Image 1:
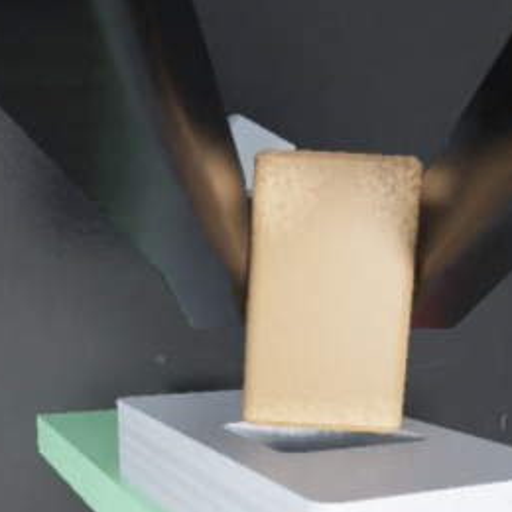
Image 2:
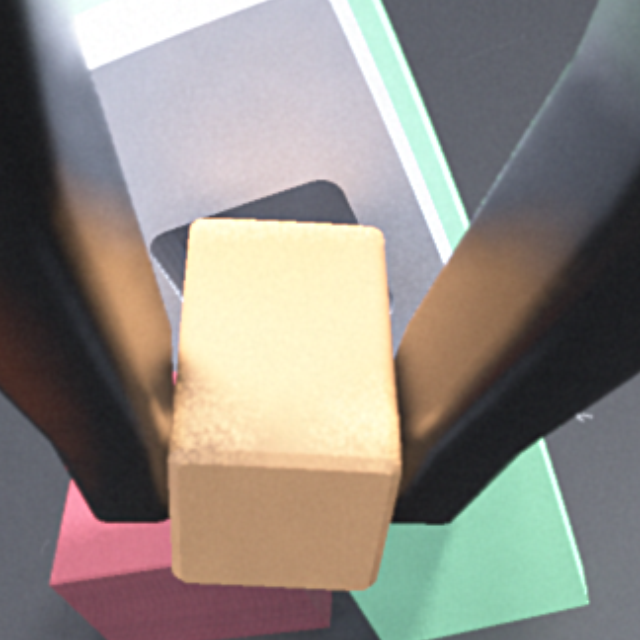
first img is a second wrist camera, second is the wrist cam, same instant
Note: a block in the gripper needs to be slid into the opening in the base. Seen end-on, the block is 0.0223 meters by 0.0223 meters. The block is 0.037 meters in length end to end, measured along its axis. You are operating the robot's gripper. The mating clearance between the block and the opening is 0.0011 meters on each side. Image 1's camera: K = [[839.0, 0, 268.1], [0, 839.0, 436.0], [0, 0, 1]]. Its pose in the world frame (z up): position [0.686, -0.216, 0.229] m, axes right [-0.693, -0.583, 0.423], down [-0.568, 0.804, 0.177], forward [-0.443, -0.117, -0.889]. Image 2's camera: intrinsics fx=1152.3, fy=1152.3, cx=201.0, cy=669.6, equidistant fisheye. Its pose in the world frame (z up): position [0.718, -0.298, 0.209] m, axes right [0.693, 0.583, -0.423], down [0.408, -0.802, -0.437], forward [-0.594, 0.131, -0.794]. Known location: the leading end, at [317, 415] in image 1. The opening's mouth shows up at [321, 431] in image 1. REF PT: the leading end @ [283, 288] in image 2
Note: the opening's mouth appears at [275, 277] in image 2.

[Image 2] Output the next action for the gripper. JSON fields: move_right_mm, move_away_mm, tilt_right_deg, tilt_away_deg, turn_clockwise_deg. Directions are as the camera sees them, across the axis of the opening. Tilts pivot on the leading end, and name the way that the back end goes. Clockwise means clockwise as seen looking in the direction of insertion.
{"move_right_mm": -0.8, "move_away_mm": 0.4, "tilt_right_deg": 3, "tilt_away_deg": 1, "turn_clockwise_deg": -25}
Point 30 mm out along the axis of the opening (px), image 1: [324, 229]
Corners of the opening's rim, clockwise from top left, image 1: [217, 424], [350, 413], [436, 439], [284, 454]
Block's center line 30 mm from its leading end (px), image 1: [330, 211]
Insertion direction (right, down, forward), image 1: [0.00, 0.98, 0.20]
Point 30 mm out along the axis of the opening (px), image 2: [287, 464]
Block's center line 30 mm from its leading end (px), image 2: [280, 478]
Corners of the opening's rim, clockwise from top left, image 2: [140, 240], [334, 173], [400, 314], [225, 367]
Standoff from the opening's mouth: 2.5 mm
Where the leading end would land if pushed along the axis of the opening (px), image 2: [282, 274]
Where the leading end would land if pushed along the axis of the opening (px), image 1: [316, 432]
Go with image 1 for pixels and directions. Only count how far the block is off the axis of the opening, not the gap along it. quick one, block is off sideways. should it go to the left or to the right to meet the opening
to the right
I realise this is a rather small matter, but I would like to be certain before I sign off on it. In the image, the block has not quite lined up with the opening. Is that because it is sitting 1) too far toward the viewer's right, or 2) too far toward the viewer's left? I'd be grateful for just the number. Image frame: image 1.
2
